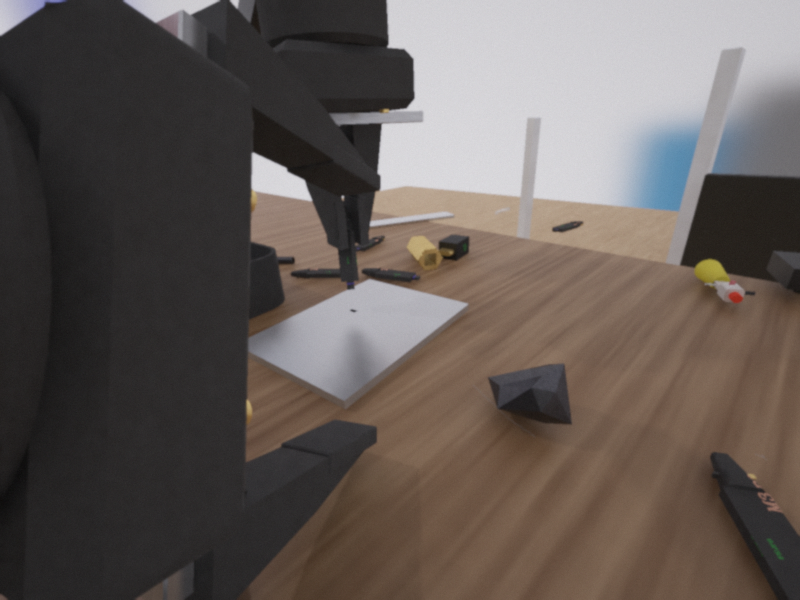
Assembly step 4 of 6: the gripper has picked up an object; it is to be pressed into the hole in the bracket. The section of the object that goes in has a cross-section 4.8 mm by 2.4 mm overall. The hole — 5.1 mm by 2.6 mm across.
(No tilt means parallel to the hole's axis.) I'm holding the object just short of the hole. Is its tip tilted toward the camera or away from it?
Toward the camera.

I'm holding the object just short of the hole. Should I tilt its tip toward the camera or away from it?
Away from the camera.

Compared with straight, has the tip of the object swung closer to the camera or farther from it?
closer
